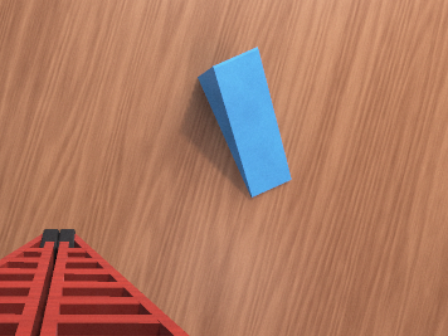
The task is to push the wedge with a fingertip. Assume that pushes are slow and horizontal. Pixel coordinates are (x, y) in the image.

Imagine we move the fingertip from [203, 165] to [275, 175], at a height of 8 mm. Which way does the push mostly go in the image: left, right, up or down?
right

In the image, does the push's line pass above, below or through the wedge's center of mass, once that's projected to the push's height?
Below it

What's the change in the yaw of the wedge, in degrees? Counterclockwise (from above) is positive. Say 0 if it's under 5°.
22
